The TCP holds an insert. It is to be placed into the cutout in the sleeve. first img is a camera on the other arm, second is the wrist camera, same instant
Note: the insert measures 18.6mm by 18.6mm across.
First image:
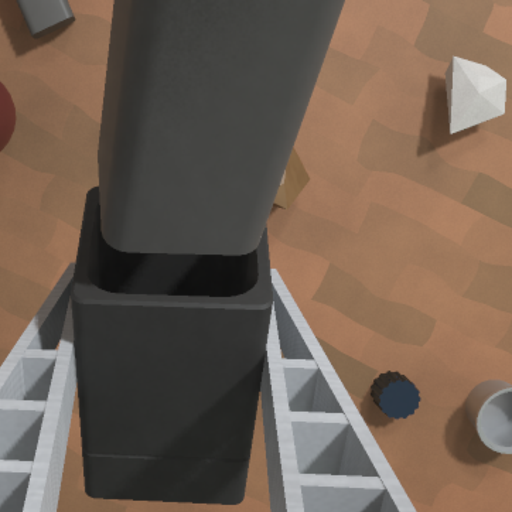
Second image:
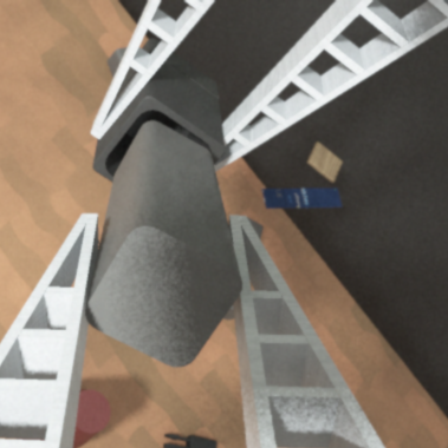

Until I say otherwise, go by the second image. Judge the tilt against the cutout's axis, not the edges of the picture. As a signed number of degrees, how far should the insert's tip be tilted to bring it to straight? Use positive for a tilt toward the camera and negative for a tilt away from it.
+13°
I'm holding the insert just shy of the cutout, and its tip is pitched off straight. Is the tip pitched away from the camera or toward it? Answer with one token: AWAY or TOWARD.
AWAY
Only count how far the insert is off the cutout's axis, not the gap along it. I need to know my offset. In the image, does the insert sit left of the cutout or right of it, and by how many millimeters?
Right of it, 1.1 mm
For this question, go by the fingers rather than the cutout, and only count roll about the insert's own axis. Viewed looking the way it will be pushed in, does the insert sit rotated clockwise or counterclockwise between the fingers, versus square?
clockwise
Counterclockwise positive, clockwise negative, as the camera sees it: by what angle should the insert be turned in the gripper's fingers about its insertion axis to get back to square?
29°
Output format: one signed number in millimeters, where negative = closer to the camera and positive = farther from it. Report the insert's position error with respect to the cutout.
-2.0
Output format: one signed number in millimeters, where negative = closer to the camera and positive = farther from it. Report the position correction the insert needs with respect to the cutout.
2.0
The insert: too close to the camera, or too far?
Too close
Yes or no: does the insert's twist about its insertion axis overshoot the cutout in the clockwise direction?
No
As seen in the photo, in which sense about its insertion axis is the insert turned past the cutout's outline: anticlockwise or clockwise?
anticlockwise
